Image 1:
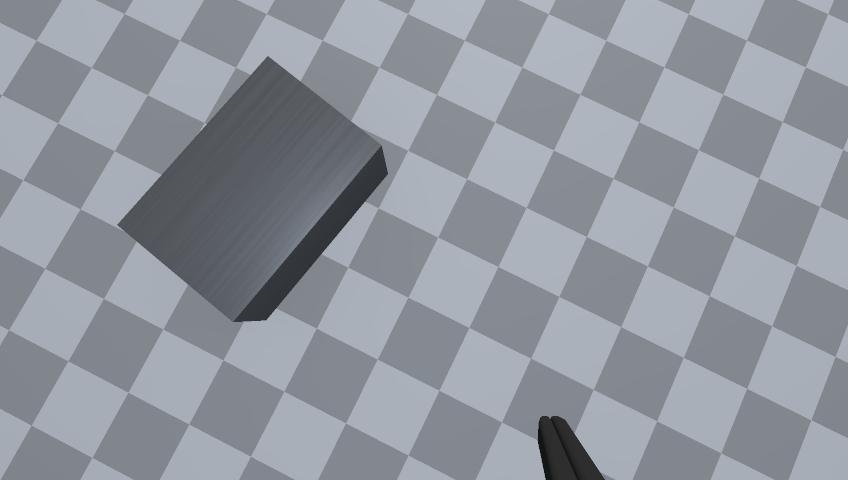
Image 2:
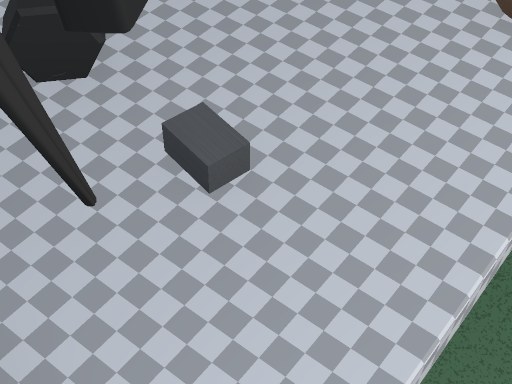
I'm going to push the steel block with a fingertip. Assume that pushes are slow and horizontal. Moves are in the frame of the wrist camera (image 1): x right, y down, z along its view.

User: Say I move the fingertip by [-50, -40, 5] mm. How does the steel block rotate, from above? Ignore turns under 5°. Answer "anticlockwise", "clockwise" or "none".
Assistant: none

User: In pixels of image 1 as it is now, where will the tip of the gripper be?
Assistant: [278, 206]

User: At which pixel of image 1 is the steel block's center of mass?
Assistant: [266, 196]

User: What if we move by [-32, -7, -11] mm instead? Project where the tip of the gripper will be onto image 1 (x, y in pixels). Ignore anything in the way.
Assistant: [364, 404]
